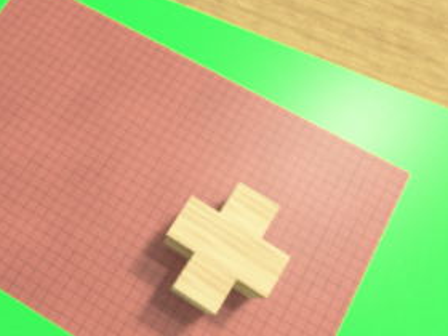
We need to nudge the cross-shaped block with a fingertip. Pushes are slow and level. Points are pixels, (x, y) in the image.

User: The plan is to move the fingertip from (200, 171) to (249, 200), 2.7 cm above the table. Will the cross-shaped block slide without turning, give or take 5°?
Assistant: No
